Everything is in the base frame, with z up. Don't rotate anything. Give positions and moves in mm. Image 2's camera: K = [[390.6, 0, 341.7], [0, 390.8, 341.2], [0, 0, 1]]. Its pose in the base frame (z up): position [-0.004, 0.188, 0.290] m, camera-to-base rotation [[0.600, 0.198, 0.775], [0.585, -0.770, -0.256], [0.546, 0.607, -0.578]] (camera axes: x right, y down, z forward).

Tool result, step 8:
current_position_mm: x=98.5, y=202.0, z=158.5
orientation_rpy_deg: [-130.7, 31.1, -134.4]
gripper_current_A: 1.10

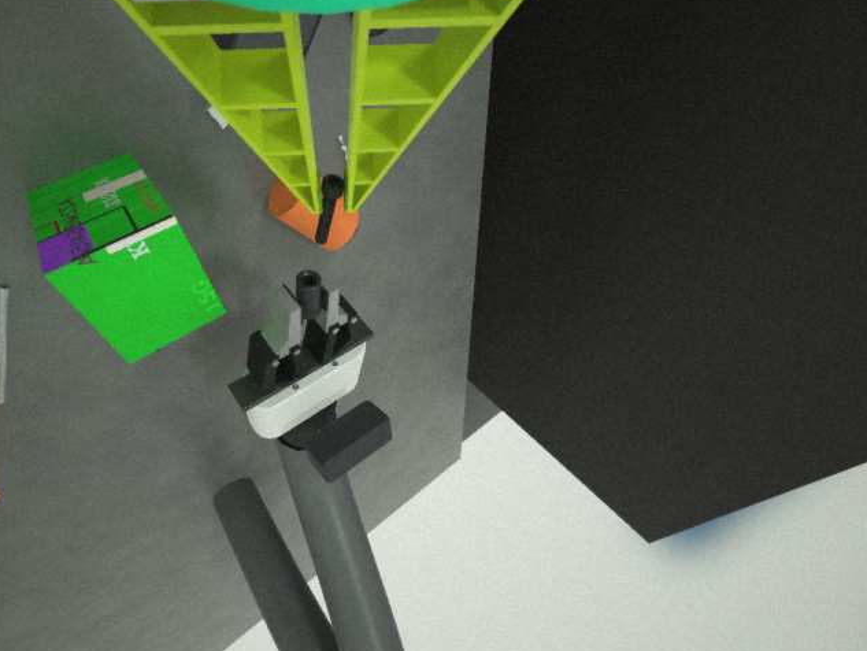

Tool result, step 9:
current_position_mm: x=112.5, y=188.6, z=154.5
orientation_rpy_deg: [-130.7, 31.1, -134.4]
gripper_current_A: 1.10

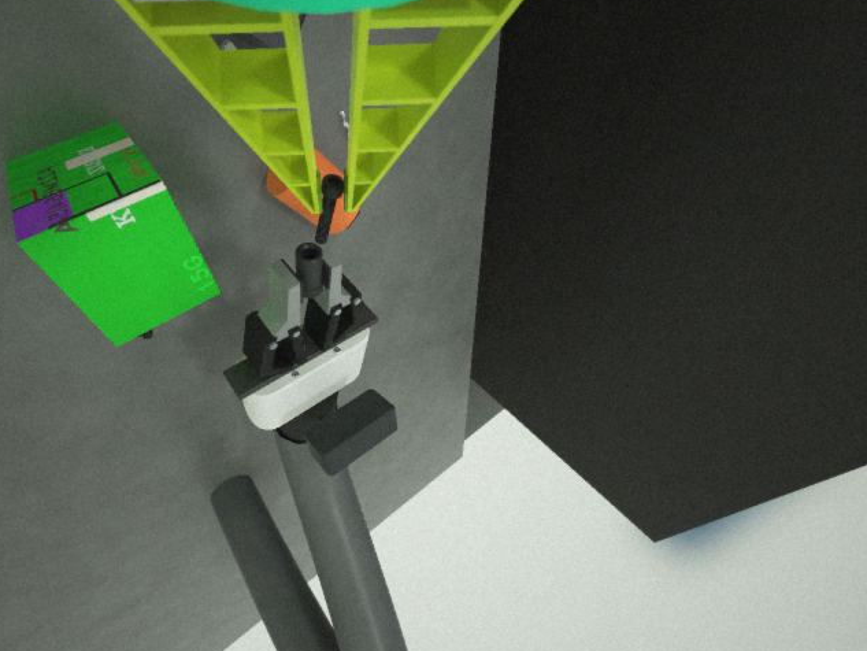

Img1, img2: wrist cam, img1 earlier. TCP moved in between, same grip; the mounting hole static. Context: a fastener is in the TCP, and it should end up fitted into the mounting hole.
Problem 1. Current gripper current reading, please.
1.10 A
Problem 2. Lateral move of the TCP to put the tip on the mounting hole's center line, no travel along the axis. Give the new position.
x=108.5, y=184.9, z=152.8
